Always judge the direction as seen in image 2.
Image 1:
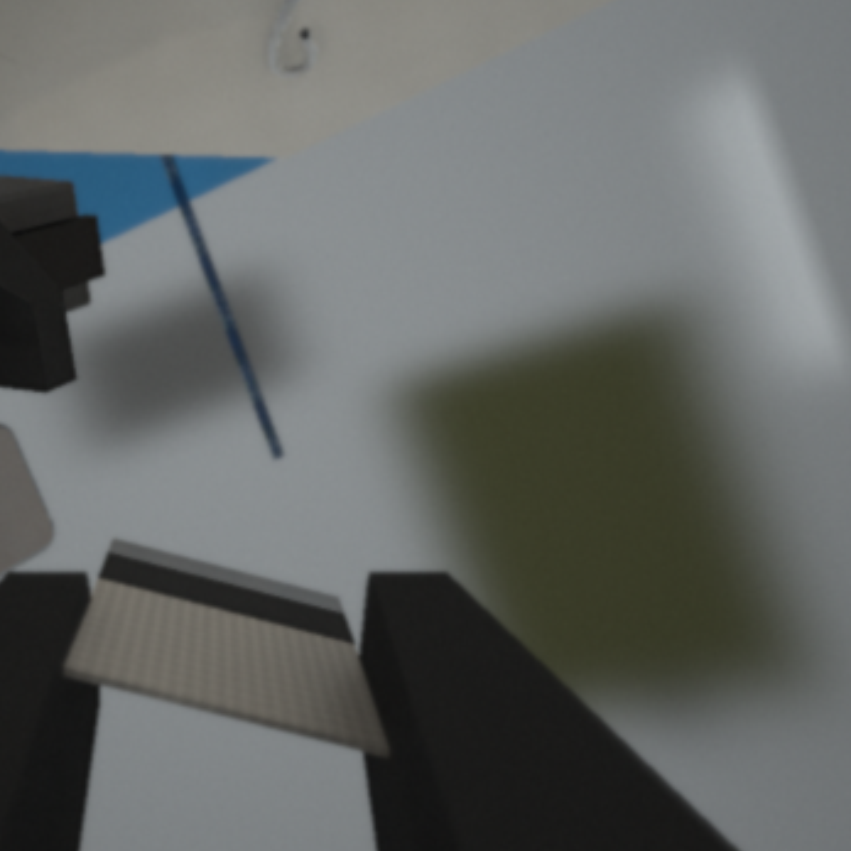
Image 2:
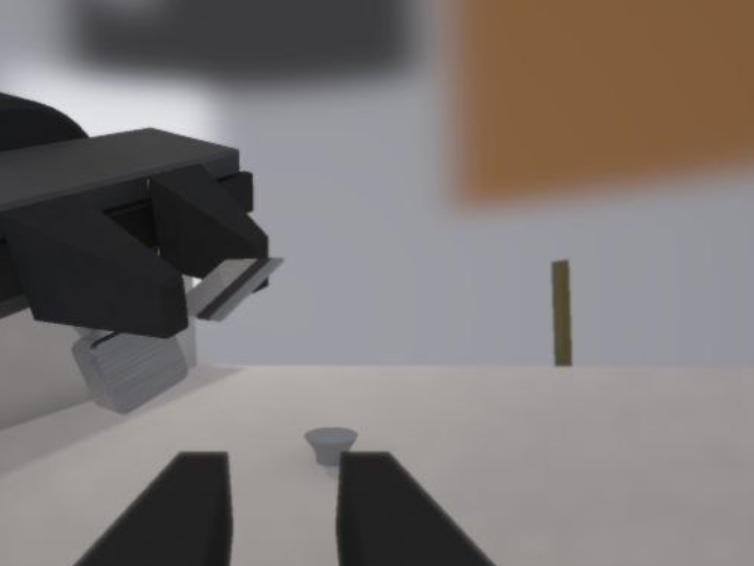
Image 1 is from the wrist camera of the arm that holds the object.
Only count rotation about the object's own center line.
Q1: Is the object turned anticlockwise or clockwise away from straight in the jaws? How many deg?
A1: anticlockwise, 15.5°
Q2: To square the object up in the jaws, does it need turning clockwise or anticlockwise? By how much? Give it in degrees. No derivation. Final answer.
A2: clockwise, 15.5°
